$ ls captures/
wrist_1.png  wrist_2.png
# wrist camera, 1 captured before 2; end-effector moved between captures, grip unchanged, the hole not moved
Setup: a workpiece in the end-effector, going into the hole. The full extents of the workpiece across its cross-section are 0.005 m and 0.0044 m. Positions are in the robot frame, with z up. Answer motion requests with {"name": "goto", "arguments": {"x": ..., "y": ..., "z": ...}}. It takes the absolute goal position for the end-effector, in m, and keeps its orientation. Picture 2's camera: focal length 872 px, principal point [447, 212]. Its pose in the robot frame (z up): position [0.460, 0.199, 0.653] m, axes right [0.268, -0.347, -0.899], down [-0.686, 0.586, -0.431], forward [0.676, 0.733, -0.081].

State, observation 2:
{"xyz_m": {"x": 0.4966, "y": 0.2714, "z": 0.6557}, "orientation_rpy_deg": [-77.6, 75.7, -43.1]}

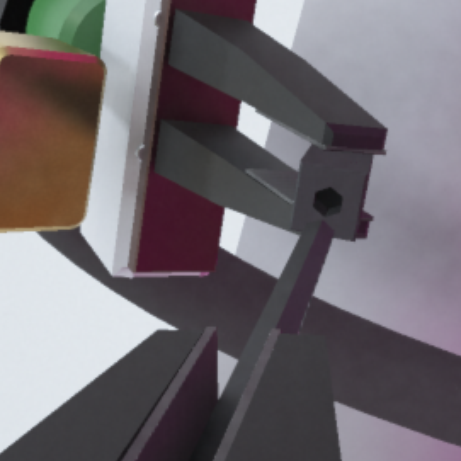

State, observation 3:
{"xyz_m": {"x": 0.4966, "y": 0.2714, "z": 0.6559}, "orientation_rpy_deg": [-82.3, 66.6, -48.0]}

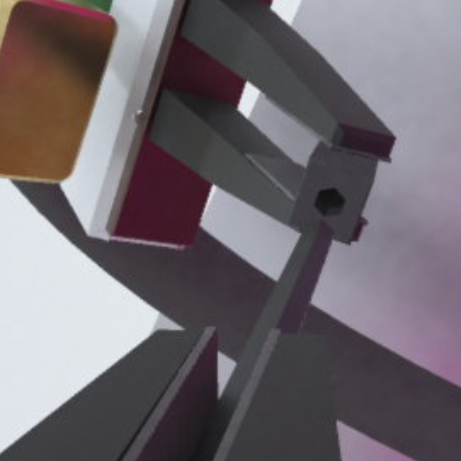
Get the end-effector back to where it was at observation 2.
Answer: {"name": "goto", "arguments": {"x": 0.4966, "y": 0.2714, "z": 0.6557}}
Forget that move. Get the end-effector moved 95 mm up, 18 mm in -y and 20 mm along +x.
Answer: {"name": "goto", "arguments": {"x": 0.5166, "y": 0.2534, "z": 0.7509}}
